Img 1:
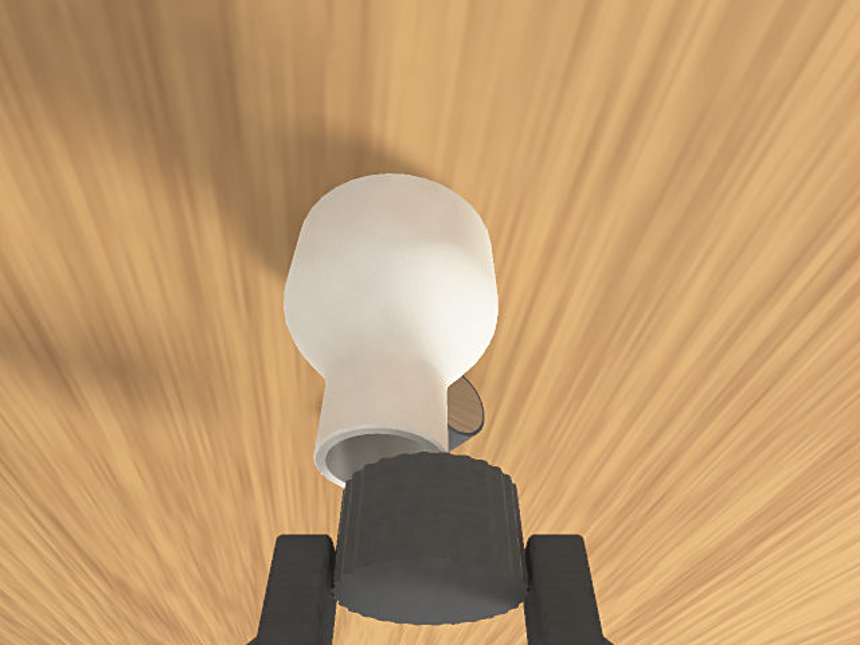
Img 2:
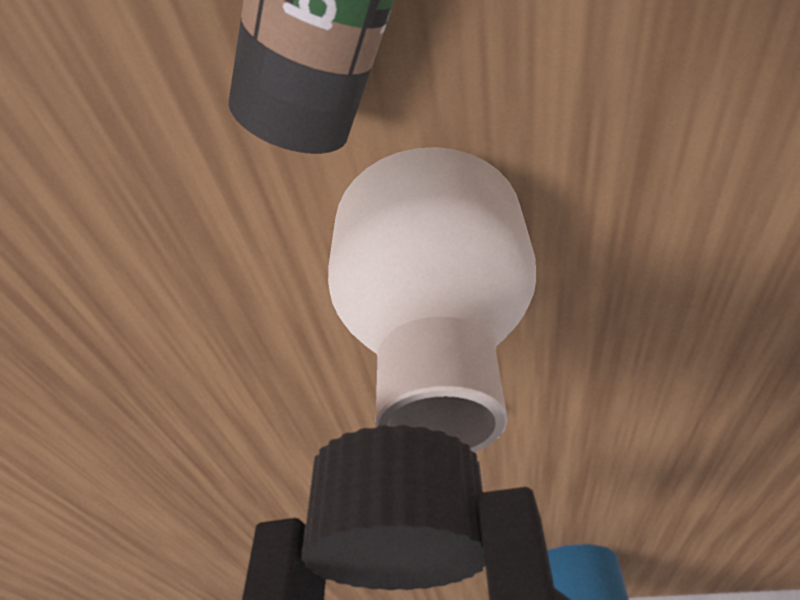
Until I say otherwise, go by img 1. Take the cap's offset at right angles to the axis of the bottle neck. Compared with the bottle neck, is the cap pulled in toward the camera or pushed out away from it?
Pulled in
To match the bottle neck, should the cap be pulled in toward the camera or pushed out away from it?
Pushed out
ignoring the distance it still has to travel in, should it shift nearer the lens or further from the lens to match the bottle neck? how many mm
further from the lens, 1 mm
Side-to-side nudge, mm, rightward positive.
-10 mm
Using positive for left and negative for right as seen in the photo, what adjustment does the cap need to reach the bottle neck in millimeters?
+10 mm
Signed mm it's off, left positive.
-10 mm
